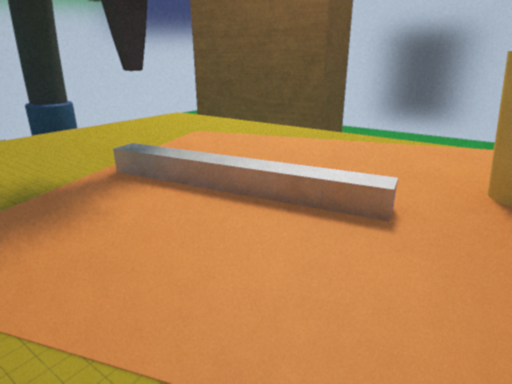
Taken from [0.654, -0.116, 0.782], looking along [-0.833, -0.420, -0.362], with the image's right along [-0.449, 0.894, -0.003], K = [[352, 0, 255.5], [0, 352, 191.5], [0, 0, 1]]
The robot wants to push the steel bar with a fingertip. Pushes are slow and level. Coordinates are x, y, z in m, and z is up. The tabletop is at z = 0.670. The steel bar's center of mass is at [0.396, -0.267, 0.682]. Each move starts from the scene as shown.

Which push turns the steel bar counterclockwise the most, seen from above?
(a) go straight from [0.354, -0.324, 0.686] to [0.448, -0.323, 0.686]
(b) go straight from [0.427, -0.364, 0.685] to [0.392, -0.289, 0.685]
(a)

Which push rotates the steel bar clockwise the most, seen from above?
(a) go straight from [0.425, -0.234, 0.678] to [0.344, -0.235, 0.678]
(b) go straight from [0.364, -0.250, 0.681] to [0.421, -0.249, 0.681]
(b)

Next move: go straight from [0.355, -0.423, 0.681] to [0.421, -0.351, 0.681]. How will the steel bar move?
It slides, and turns counterclockwise by about 20° (seen from above).
